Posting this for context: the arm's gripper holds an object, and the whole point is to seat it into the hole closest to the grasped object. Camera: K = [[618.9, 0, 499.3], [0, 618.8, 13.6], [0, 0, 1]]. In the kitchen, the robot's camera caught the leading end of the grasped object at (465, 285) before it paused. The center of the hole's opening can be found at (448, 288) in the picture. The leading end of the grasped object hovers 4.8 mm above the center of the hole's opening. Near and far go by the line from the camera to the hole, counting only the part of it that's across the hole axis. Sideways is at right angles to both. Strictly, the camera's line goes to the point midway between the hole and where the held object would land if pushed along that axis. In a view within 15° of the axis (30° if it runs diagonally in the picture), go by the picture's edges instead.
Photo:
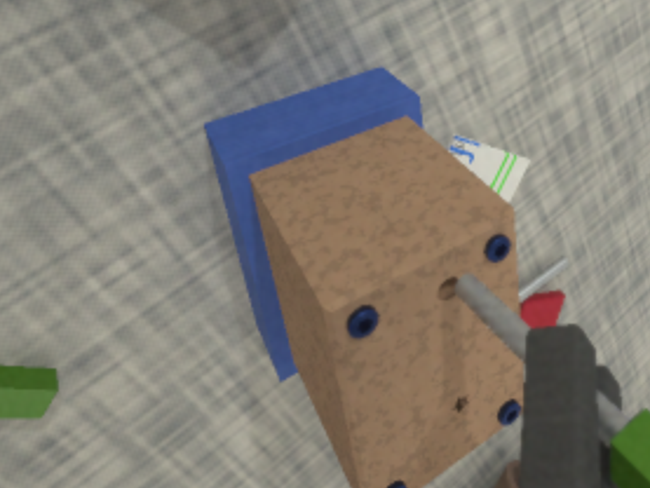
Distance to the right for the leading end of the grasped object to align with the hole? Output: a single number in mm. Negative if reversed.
-2.5
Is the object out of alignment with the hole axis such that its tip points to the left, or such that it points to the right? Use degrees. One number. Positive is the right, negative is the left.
-4
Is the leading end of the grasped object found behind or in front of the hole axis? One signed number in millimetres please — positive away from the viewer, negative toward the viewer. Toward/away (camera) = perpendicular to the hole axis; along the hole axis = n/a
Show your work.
Tip at (465, 285), hole at (448, 288)
Gap along the axis ≈ 4.8 mm
Pushed straight in, it lands at (451, 268)
Its miss has a component of 12.6 px toward the viewer
Scale that way ≈ 3.63 px/mm
Offset = 12.6 / 3.63 = 3.5 mm
Answer: -3.5
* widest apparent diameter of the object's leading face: 27 px
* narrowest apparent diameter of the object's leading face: 16 px
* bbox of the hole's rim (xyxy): [437, 277, 459, 300]
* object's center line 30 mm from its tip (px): (588, 404)
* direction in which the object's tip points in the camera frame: [-0.62, -0.23, 0.75]
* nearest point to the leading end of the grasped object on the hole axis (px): (462, 305)
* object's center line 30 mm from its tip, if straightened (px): (579, 415)
